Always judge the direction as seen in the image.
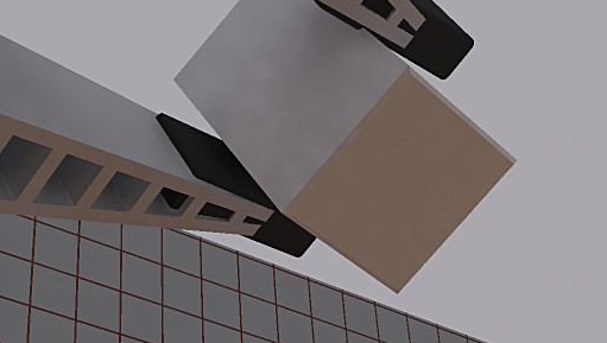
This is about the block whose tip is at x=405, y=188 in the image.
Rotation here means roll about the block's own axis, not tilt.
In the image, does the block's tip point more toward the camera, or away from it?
Toward
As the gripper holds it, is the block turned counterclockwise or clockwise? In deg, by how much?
7° clockwise
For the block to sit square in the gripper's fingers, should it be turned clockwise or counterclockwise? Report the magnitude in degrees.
7° counterclockwise
